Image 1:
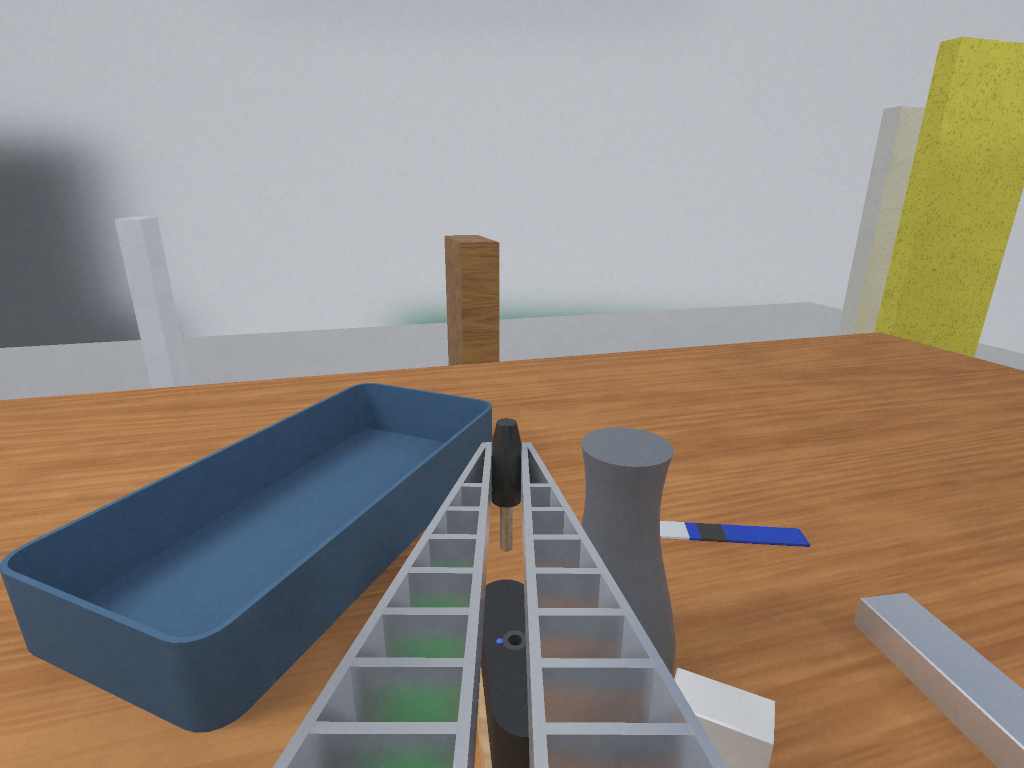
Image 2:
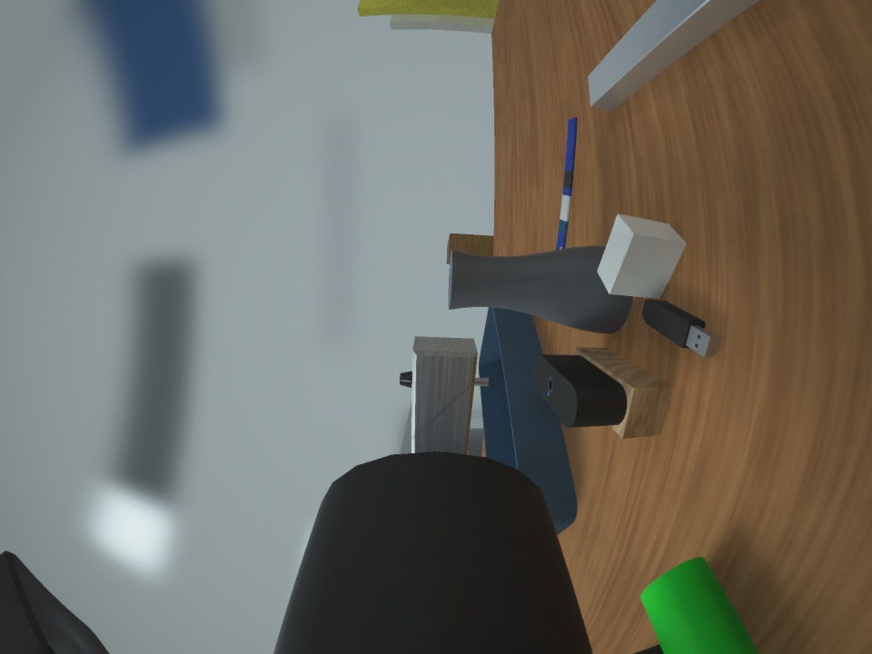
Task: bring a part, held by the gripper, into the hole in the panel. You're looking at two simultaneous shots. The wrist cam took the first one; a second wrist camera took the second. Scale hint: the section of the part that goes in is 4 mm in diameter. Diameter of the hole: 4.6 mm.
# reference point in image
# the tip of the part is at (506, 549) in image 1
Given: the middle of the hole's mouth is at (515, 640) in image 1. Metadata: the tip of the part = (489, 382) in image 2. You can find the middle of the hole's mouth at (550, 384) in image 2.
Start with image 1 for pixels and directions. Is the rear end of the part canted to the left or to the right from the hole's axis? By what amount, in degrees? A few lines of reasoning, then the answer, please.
Tip at (506, 549)
30 mm back along its center line: (506, 465)
If it were straight, that would be at (506, 465)
The difference has a component of 0.0 px to the right
At about 3.31 px/mm, that's 0.0 / 3.31 = 0.0 mm
Its rear end leans asin(0.0 / 30) = 0° that way
Answer: 0°
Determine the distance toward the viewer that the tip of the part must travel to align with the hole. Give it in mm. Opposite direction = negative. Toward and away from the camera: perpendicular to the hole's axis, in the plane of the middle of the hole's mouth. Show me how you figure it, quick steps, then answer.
Image 1: tip at (506, 549), hole at (515, 640)
Image 2: tip at (489, 382), hole at (550, 384)
Let g be the gap along the axis, d the offset away from image 1's camera, and s the offset to the right in image 1
s ≈ -3.1 mm
In image 1 it looks 26.4 mm out along the axis: 0.72 g + 0.69 d + 0.01 s = 26.4
In image 2 it looks 30.5 mm out along the axis: 0.94 g + 0.3 d - 0.16 s = 30.5
Solving: g = 29.5 mm, d = 7.5 mm
Answer: 7.5
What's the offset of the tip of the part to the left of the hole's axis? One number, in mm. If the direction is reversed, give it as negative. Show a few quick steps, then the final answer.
Tip at (506, 549), hole at (515, 640)
Gap along the axis ≈ 29.6 mm
Pushed straight in, it lands at (506, 623)
Its miss has a component of 9.3 px to the left
Scale that way ≈ 3.02 px/mm
Offset = 9.3 / 3.02 = 3.1 mm
Answer: 3.1
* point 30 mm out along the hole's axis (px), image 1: (515, 562)
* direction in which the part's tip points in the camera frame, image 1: [-0.01, 0.94, 0.33]
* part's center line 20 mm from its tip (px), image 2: (449, 380)
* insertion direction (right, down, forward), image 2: [1.00, 0.04, 0.02]
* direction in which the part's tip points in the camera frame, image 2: [1.00, 0.04, 0.02]
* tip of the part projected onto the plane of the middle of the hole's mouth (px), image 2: (545, 382)
